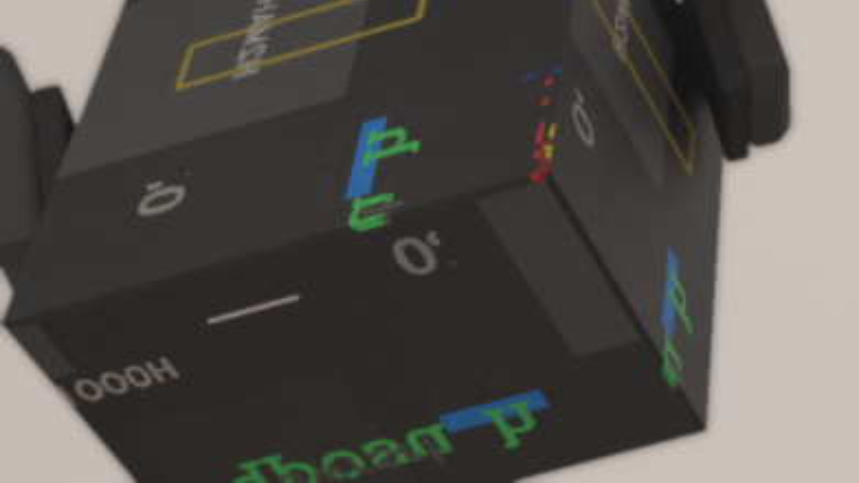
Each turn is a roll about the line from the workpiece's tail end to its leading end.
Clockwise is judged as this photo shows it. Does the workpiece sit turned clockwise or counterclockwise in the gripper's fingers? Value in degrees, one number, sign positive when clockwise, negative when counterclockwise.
-17
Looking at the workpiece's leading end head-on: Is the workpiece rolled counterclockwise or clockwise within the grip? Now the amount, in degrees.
counterclockwise, 17 deg
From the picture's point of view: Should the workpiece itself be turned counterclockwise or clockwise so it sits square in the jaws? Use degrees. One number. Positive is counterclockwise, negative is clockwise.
-17
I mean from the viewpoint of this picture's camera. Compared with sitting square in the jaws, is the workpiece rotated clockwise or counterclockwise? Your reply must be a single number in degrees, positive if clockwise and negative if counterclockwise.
-17
